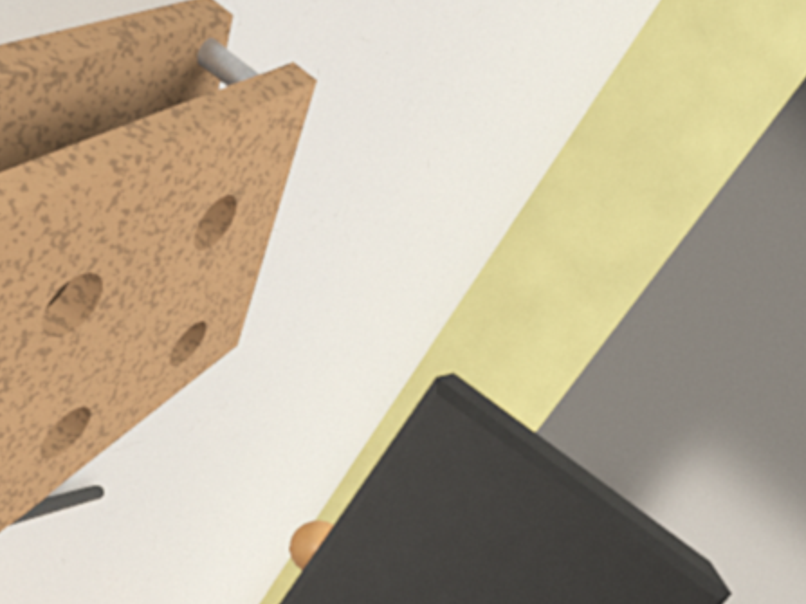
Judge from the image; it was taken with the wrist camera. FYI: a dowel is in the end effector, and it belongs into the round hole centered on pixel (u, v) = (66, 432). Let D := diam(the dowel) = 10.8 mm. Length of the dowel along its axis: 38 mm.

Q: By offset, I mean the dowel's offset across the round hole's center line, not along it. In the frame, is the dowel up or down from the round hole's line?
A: It's up from the line in the frame.

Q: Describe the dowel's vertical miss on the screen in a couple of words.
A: Too far up

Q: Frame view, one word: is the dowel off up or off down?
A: up

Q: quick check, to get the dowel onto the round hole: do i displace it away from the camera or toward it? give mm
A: toward the camera, 9.2 mm

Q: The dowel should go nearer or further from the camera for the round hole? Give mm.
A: Nearer, 9.2 mm.
